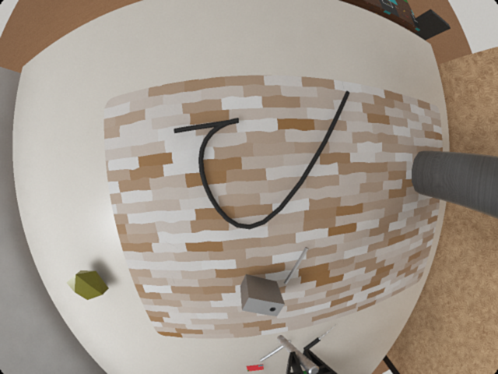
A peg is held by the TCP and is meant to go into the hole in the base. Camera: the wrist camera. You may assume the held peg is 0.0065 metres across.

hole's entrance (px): (272, 309)
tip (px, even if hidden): (280, 337)
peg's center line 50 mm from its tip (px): (299, 356)
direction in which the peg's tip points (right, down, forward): [-0.12, 0.44, 0.89]
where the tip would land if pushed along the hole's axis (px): (272, 310)

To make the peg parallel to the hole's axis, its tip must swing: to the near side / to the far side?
near side

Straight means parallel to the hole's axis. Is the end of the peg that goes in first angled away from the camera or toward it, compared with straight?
away
